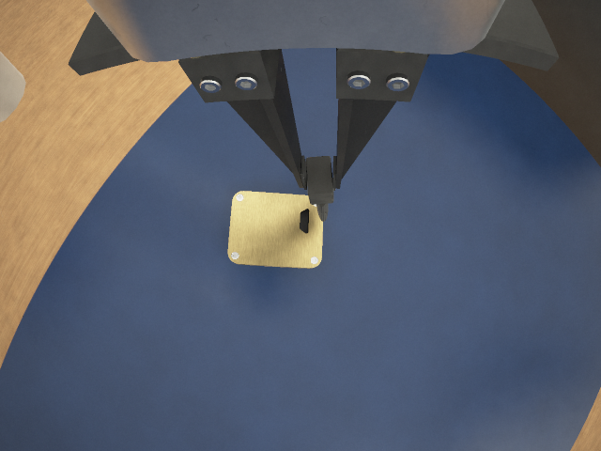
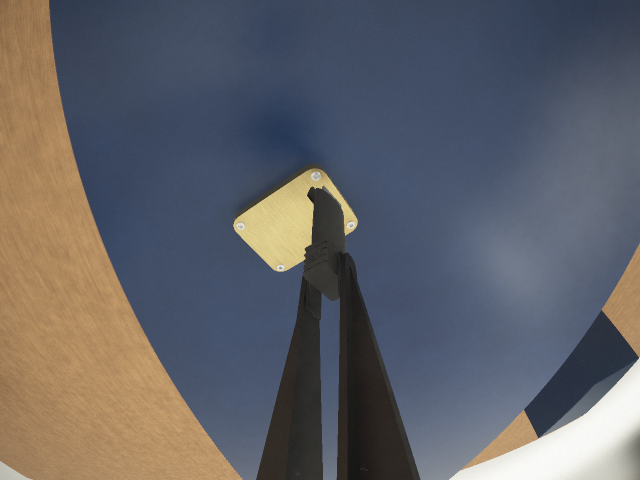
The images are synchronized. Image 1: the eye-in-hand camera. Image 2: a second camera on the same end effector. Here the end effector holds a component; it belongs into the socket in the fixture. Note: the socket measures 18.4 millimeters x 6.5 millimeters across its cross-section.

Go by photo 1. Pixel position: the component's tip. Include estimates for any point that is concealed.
(322,206)
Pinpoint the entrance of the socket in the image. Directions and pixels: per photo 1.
(304,220)
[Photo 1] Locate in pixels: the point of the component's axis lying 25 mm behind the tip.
(321,196)
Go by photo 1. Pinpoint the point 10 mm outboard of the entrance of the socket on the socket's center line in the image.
(306,218)
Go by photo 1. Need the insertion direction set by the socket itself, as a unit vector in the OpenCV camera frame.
[-0.13, 0.19, 0.97]
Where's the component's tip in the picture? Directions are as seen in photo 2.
(329,197)
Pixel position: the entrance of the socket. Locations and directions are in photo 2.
(316,199)
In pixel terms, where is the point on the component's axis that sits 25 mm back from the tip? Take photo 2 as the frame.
(329,226)
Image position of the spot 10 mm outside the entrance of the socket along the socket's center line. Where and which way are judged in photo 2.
(318,207)
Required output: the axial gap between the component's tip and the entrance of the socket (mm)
18.5
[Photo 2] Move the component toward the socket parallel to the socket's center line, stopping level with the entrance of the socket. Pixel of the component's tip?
(324,182)
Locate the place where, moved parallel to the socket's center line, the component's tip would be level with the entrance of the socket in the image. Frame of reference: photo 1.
(318,212)
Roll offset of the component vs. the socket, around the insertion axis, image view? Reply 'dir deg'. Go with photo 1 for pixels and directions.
ccw 6
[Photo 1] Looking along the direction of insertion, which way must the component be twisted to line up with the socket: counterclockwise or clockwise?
clockwise
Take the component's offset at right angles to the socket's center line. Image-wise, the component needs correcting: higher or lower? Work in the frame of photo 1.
Lower
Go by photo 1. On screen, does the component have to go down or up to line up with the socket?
Down
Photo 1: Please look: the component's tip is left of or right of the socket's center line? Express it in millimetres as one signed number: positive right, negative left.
10.2
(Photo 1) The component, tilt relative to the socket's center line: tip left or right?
right
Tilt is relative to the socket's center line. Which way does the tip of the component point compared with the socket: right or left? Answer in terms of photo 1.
Right
